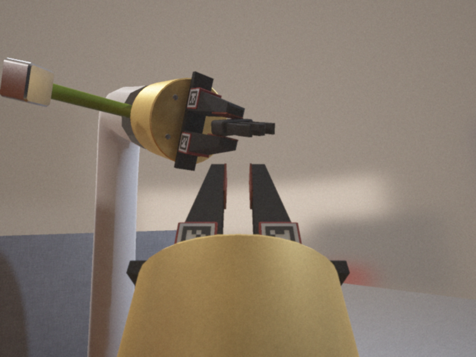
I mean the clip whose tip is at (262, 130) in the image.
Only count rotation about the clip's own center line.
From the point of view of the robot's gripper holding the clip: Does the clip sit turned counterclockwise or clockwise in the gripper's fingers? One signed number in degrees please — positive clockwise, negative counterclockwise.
+17
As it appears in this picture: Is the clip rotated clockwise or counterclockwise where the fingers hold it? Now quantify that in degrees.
Counterclockwise, 17°
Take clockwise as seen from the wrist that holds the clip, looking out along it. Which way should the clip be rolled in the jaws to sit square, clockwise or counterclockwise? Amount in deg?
Counterclockwise, 17°
